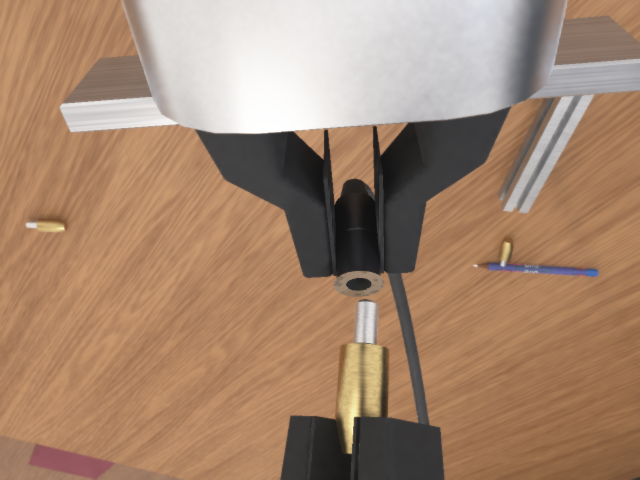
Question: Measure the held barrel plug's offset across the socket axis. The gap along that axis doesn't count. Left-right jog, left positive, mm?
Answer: 1.7 mm

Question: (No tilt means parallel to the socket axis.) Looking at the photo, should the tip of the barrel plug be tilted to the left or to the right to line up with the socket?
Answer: To the left.

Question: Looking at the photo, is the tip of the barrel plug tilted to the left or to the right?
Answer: To the right.

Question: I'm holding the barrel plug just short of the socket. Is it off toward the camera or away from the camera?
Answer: It's off away from the camera.

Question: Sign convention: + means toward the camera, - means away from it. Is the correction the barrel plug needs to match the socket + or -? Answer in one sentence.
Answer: The correction is +.

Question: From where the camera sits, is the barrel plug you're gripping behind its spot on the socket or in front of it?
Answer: Behind

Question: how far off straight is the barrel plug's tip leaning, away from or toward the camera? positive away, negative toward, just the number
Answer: -12°

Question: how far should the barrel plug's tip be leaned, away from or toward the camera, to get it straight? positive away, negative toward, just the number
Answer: +12°
